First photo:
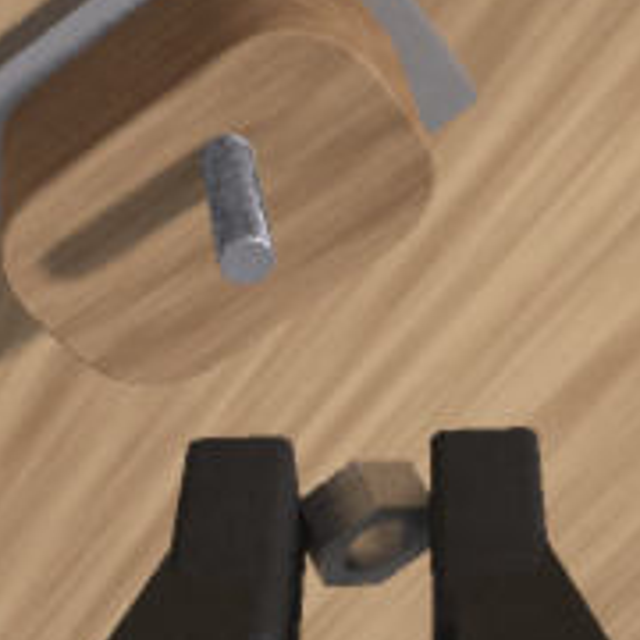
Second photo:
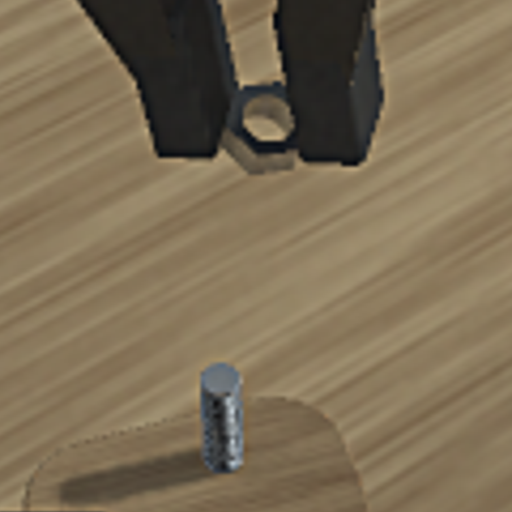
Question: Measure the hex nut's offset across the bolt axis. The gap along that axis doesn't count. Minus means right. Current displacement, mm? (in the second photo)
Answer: -6.0 mm
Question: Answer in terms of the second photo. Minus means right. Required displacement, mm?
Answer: 6.0 mm
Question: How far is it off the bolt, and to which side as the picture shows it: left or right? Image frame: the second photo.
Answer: 6.0 mm to the right
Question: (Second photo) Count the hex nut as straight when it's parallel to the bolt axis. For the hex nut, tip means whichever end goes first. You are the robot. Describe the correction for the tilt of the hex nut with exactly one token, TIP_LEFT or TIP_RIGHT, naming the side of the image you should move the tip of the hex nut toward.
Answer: TIP_RIGHT
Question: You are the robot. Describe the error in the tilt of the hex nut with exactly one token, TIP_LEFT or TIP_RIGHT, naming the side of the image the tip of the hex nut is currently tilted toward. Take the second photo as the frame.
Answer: TIP_LEFT
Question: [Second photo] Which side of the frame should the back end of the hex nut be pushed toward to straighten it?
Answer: Left
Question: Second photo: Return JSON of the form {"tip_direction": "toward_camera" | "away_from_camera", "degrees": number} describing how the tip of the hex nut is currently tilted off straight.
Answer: {"tip_direction": "away_from_camera", "degrees": 14}
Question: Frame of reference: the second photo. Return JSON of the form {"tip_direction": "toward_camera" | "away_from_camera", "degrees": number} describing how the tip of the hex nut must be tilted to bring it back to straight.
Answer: {"tip_direction": "toward_camera", "degrees": 14}
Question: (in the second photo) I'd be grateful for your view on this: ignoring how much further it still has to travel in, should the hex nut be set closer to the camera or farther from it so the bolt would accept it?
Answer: closer
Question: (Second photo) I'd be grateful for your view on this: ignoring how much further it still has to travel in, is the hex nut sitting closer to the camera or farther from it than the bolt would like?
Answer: farther
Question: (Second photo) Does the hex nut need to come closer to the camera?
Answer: Yes.
